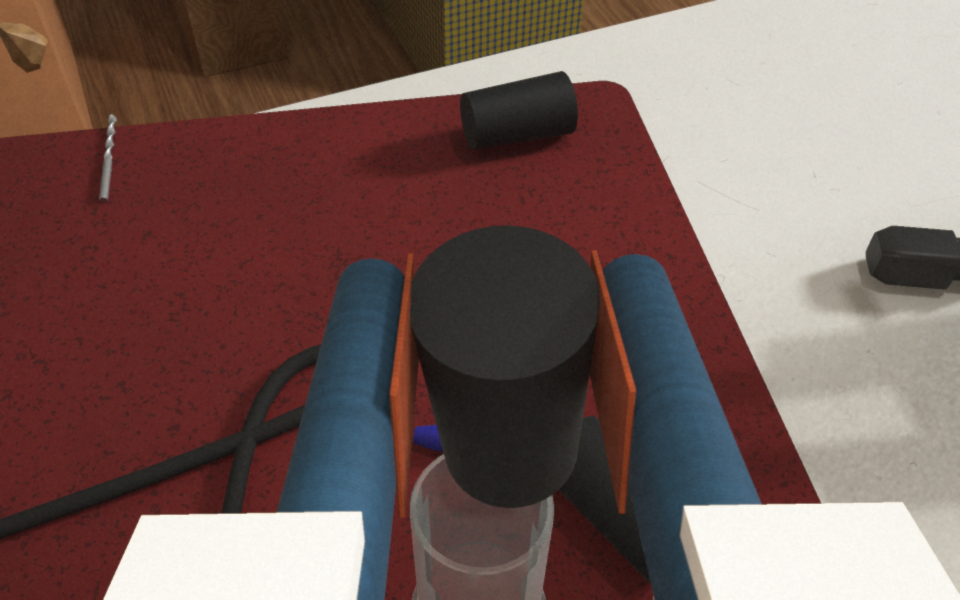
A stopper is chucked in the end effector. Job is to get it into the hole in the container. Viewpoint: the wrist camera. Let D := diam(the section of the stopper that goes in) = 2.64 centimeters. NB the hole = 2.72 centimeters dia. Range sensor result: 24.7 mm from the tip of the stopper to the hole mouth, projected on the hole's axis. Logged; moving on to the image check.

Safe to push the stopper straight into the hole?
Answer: No. Tilt the stopper's tail end 3.4 deg to the right and 4.4 deg further from the camera, pivoting on its tip. Move the stopper 5.0 mm to the left and 0.7 mm further from the camera. Then push it straight in.

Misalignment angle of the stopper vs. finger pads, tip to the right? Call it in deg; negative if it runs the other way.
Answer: 2.6

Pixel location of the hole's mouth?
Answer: (482, 505)

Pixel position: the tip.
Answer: (510, 445)

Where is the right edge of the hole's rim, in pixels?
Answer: (547, 508)

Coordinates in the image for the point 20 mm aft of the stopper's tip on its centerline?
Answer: (507, 389)

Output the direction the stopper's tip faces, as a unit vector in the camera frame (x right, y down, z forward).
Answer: [0.05, 0.60, 0.80]

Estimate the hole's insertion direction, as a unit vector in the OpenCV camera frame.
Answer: [-0.01, 0.66, 0.75]

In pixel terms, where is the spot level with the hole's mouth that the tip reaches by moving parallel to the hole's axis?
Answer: (506, 509)

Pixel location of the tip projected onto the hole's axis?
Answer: (483, 440)
